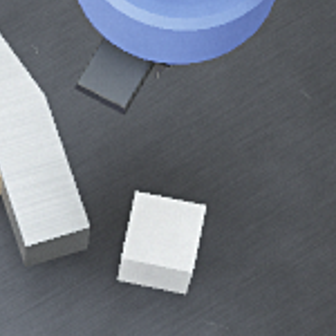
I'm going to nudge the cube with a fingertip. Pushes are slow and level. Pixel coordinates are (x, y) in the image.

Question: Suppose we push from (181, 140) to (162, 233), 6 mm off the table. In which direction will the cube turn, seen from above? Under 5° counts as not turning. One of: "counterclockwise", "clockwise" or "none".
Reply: none
